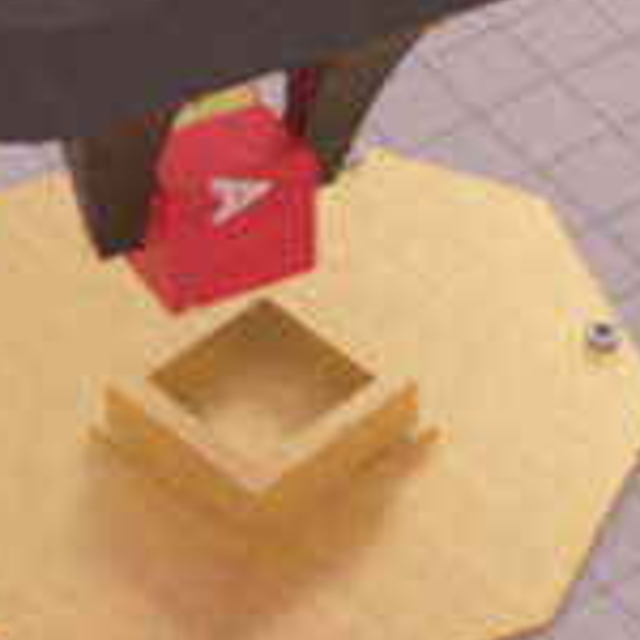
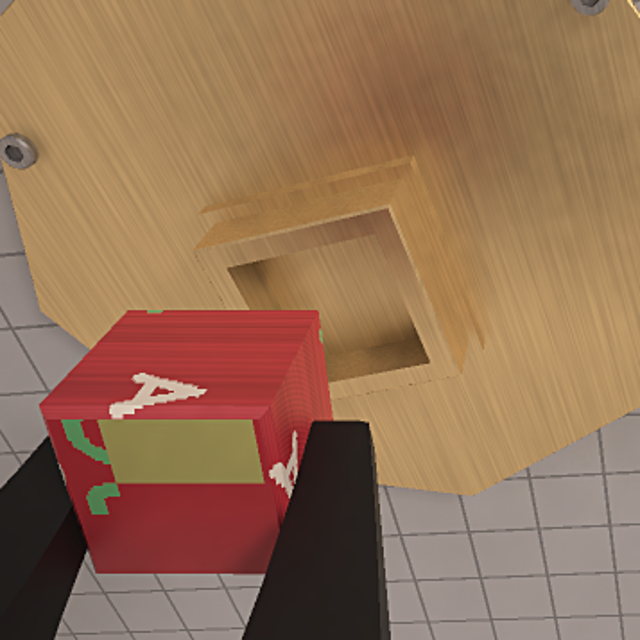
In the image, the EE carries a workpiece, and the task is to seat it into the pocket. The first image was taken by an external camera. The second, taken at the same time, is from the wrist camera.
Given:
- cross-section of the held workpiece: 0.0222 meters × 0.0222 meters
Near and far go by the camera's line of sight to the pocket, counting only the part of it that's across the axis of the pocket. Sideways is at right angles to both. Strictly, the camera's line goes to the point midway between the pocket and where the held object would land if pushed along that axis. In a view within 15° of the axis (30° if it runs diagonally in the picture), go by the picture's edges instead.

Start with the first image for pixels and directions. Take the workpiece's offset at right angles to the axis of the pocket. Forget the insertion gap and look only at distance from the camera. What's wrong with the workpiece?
Too far from the camera.
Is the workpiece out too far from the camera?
Yes
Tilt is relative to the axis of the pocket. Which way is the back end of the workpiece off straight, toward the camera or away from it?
Away from the camera, by 6°.
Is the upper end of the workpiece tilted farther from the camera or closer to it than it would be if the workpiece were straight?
farther
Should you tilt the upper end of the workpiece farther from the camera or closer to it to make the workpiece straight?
closer
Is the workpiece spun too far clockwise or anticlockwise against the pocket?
clockwise
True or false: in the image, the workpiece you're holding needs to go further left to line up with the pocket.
False
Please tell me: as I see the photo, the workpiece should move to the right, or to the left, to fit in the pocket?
To the right
